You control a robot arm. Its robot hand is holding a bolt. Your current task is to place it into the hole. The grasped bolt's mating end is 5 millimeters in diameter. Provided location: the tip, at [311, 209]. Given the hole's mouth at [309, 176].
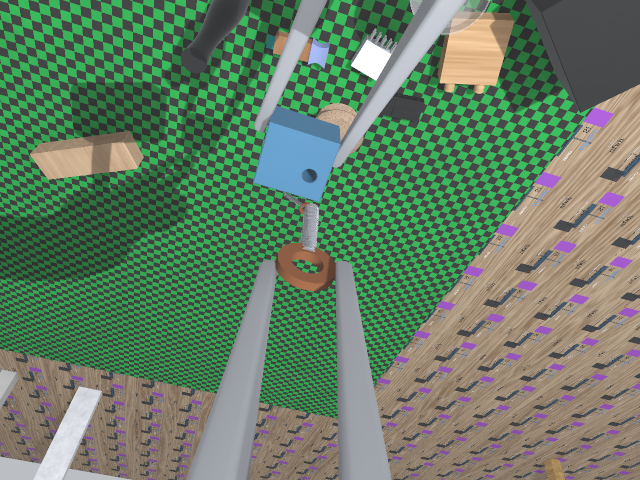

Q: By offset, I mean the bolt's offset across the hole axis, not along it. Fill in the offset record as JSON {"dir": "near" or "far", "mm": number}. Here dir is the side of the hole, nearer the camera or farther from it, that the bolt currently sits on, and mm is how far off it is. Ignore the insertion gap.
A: {"dir": "far", "mm": 1}

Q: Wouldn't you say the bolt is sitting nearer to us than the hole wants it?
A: No

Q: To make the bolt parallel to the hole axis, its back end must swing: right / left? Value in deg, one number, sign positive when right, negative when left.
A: 1

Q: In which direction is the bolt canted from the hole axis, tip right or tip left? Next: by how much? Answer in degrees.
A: Right, 1°
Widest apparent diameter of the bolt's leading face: 15 px
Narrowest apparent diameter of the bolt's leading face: 13 px
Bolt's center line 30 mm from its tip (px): [306, 264]
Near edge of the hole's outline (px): [309, 169]
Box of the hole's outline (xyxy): [301, 169, 316, 183]
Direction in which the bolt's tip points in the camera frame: [0.04, -0.56, 0.83]
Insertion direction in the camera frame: [0.02, -0.55, 0.83]
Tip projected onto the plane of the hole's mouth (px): [313, 179]
